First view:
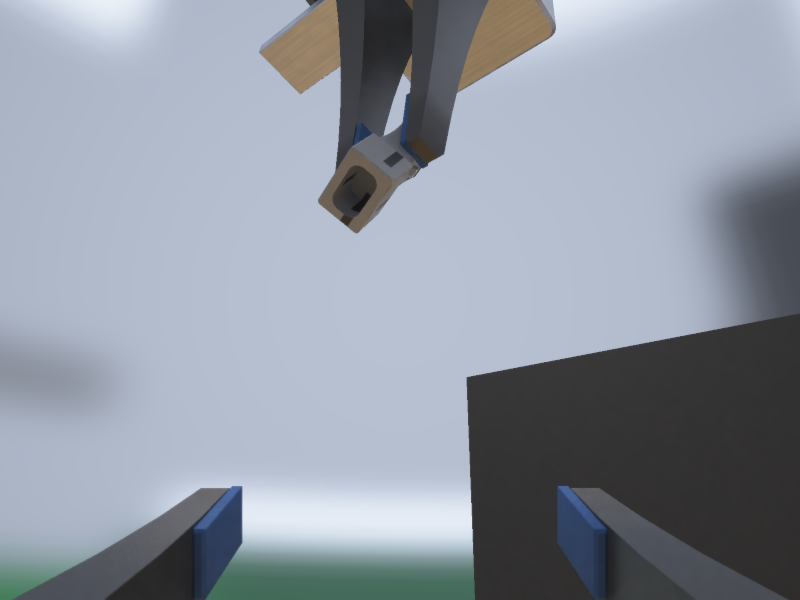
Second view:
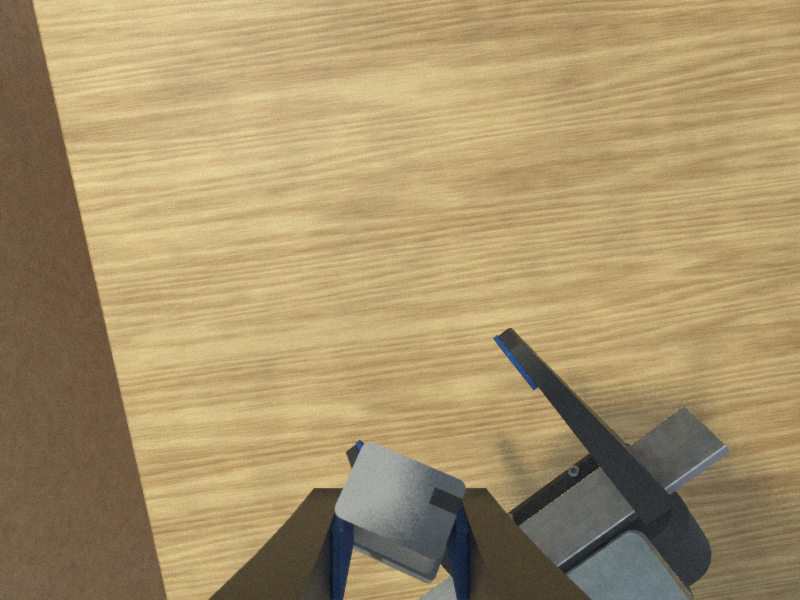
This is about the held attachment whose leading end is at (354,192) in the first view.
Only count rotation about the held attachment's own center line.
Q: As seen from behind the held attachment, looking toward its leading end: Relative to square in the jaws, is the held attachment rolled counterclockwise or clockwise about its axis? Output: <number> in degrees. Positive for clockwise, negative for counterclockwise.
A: 23.0
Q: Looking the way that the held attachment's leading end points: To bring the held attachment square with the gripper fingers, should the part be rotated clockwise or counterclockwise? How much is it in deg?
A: 23.0° counterclockwise
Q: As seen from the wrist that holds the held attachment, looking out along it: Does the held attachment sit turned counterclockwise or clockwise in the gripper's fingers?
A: Clockwise
